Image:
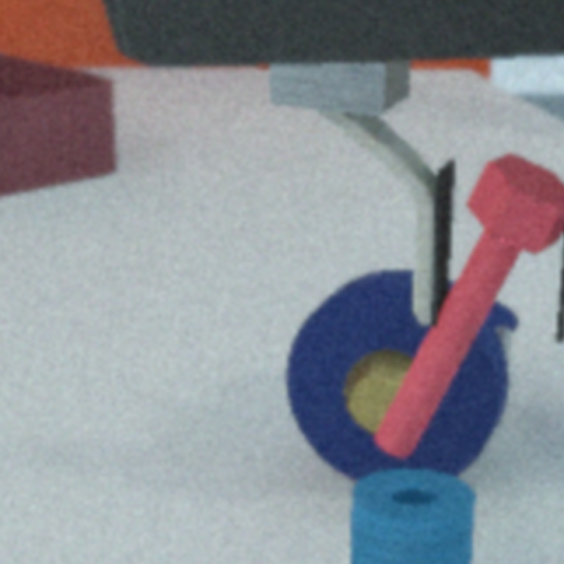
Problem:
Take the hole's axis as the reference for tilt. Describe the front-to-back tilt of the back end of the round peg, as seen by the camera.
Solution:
Leaning toward the camera
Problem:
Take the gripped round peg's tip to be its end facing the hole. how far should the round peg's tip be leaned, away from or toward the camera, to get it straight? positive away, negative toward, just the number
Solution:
-12.1°
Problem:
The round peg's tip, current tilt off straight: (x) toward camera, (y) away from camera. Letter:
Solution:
y
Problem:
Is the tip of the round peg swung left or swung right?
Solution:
It's swung left.
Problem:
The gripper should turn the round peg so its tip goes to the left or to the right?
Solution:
So the tip goes to the right.
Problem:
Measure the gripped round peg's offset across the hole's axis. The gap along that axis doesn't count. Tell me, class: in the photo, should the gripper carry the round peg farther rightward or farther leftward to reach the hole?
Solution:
It should carry it farther rightward.
